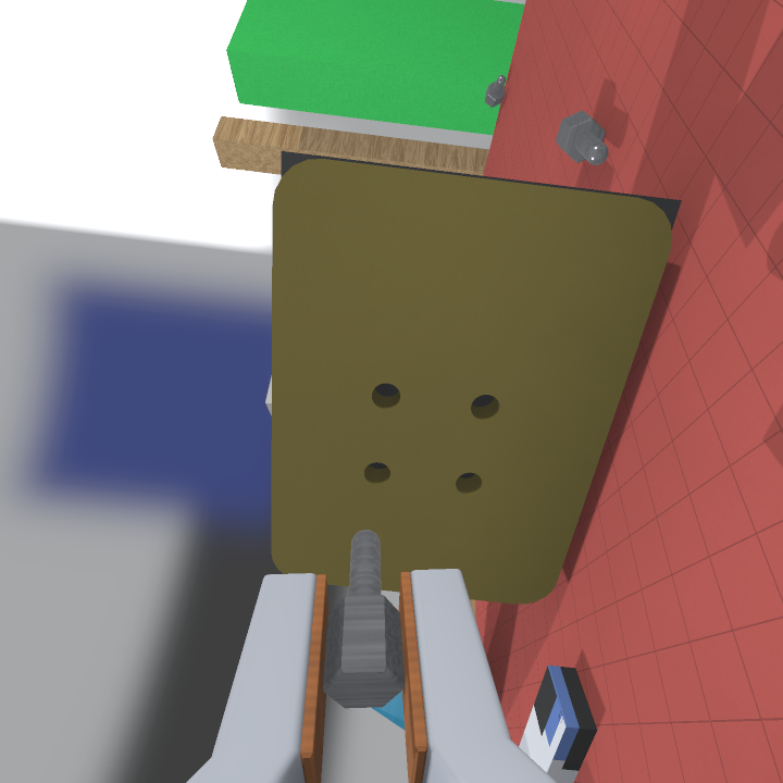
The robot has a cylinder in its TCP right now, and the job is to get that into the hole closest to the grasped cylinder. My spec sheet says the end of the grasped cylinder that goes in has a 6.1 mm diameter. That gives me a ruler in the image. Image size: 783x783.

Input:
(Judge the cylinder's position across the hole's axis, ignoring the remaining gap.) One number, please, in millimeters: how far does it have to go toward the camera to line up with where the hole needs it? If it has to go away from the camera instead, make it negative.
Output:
-2 mm
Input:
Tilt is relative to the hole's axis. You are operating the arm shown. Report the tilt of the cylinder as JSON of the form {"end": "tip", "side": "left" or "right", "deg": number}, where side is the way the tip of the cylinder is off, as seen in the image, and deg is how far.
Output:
{"end": "tip", "side": "left", "deg": 4.8}
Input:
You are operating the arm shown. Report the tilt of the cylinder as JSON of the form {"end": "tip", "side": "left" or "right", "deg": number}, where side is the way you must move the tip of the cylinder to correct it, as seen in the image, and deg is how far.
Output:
{"end": "tip", "side": "right", "deg": 4.8}
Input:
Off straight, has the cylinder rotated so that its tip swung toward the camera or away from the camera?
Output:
Toward the camera
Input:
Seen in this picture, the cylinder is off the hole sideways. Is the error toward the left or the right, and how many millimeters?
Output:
Toward the left, 1 mm
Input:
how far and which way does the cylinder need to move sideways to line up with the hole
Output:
1 mm right
